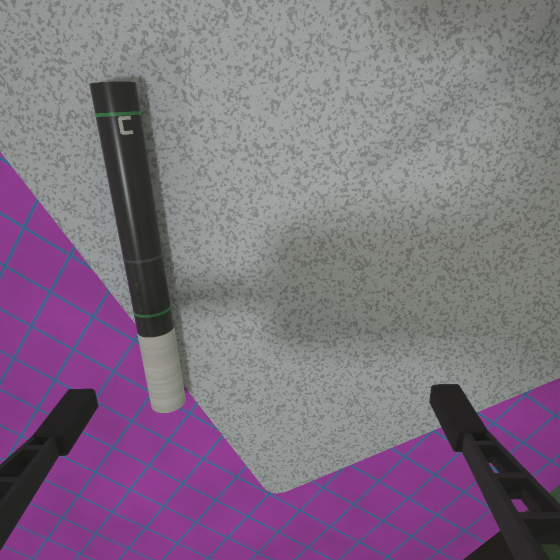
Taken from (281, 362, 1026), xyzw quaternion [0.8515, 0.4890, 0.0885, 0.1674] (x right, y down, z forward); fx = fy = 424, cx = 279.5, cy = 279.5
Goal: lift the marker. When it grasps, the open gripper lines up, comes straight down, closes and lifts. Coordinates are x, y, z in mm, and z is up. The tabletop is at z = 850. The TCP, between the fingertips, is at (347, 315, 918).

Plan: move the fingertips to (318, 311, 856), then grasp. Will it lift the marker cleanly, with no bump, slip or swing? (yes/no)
yes
